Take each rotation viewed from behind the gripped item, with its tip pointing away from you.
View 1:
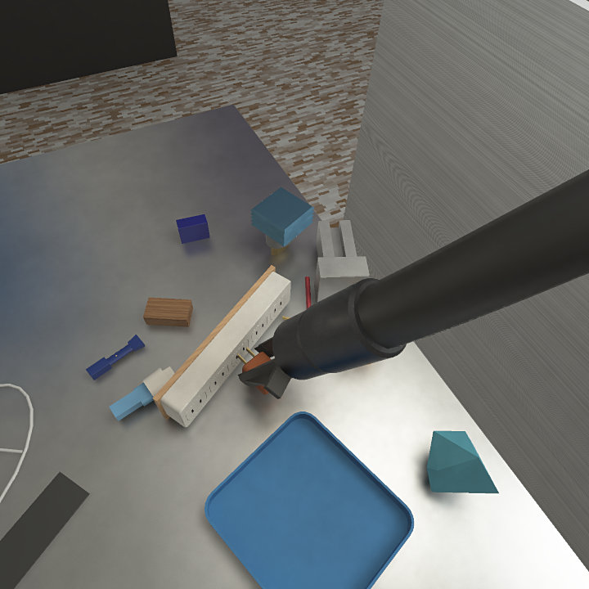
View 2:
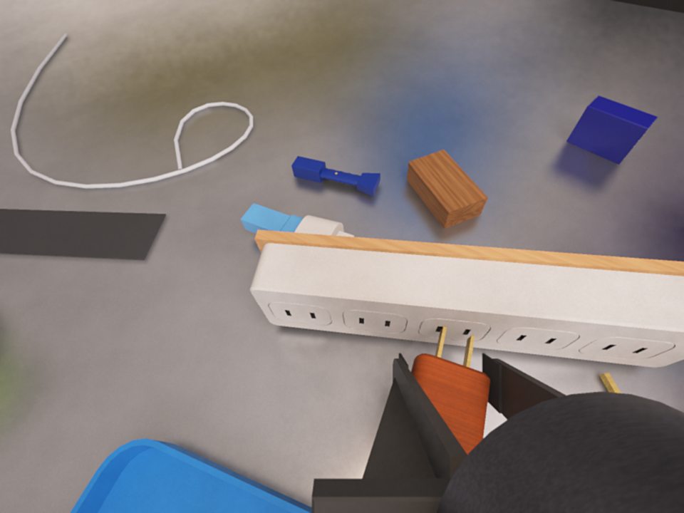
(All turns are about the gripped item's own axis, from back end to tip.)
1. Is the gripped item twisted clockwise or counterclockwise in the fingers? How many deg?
0 degrees
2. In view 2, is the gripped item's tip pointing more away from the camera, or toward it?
Away
